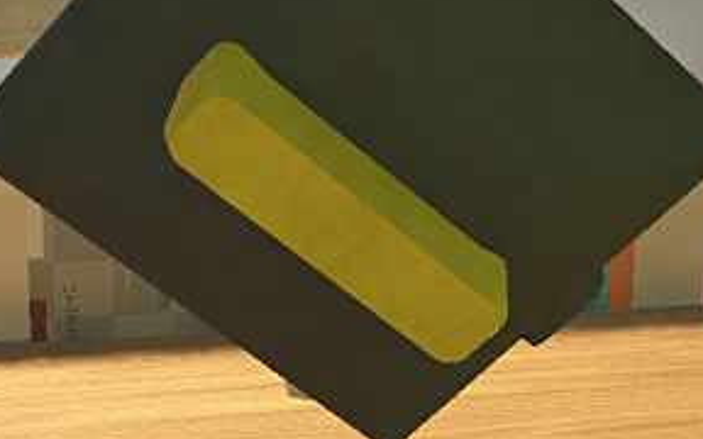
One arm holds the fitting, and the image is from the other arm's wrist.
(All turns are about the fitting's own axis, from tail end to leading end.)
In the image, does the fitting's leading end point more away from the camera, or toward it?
toward
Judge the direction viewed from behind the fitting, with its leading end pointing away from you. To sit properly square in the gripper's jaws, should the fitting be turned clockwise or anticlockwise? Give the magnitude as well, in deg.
32 degrees clockwise
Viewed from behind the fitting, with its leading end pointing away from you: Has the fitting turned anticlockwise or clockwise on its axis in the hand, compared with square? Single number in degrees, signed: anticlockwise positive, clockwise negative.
32
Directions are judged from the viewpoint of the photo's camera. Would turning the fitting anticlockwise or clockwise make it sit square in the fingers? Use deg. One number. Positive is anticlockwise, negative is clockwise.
32
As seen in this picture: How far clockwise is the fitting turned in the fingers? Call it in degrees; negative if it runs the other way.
32
